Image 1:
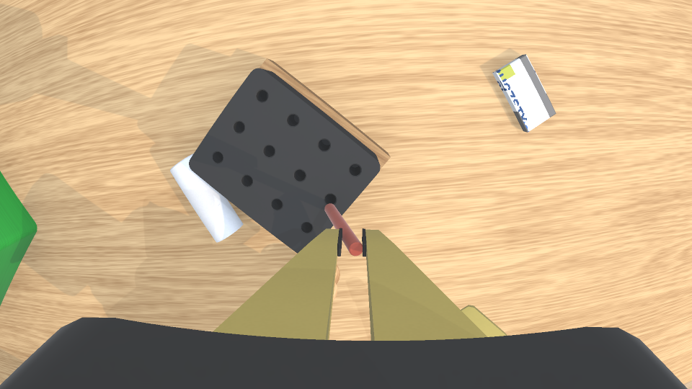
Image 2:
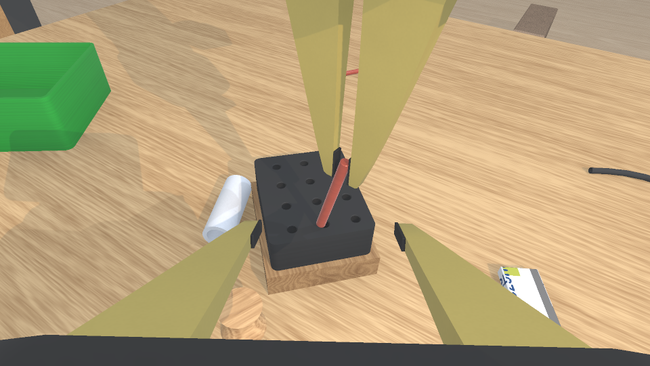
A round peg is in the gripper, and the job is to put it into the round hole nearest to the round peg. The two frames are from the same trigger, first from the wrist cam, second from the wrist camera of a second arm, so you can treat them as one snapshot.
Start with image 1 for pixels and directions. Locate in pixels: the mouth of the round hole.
[330, 199]
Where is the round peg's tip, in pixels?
[329, 208]
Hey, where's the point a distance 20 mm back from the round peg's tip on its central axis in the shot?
[338, 222]
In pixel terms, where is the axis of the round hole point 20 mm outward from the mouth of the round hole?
[327, 212]
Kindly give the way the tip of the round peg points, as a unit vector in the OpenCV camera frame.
[-0.22, -0.24, 0.95]
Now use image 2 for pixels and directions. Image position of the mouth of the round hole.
[324, 223]
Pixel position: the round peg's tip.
[320, 223]
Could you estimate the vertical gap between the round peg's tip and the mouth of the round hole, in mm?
2.7
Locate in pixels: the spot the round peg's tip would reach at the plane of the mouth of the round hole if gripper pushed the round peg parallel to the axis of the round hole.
[320, 227]
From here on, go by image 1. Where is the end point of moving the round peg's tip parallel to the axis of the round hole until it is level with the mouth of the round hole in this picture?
[330, 206]
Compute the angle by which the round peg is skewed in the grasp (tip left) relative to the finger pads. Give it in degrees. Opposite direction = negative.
14
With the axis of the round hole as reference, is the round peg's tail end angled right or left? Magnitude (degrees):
13 degrees right
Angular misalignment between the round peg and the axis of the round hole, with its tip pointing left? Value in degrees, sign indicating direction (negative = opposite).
13
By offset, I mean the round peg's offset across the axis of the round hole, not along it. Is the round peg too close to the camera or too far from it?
Too far
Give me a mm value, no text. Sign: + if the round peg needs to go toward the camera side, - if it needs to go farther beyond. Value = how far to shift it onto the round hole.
3.3
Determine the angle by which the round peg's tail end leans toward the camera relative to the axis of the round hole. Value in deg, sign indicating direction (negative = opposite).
3
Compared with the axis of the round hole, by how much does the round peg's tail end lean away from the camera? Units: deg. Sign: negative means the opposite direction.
-3
